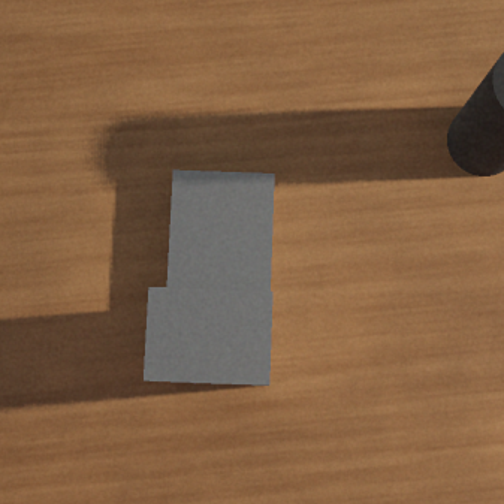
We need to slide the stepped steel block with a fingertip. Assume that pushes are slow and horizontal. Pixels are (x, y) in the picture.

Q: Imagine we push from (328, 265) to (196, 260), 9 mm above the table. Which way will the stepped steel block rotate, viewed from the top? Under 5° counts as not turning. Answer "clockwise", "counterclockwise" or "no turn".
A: counterclockwise
